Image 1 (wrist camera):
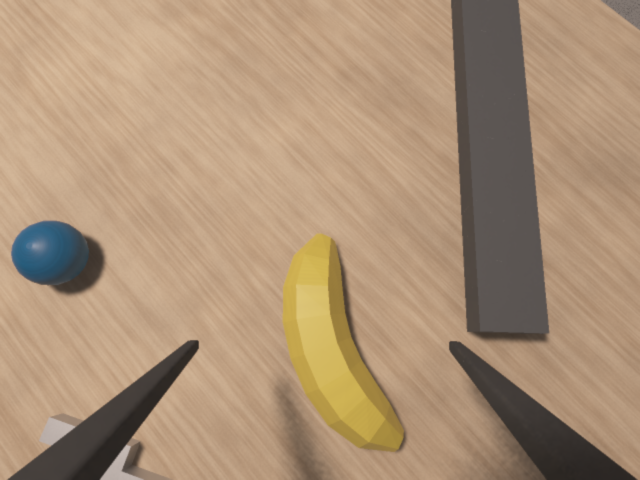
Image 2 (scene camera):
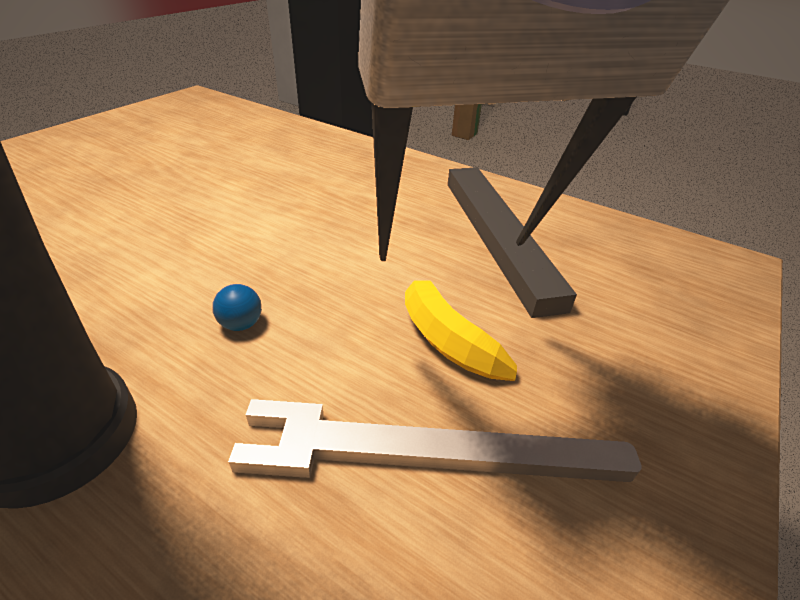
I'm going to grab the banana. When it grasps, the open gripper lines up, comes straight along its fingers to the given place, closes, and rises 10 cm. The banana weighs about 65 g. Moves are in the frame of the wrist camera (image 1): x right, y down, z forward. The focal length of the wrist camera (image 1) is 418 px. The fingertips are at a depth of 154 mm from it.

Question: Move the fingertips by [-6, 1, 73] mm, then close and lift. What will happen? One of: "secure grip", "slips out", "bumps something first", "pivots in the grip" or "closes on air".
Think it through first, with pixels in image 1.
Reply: Open fingertips: [226, 311] and [395, 312]
Their height above the table: 11 mm
Way in: clear.
The fingers overlap it by 20 mm from their tips.
Width at the pads: 33 mm
Once gripped, the pads press on it about 10° from head-on.
Weight: about 65 g
Center of mass: [330, 344]
The pads can hold that.
Answer: secure grip

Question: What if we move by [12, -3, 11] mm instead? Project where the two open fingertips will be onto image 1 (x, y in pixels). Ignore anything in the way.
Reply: [236, 329] and [470, 330]

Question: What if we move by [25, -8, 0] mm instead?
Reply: [265, 321] and [515, 322]
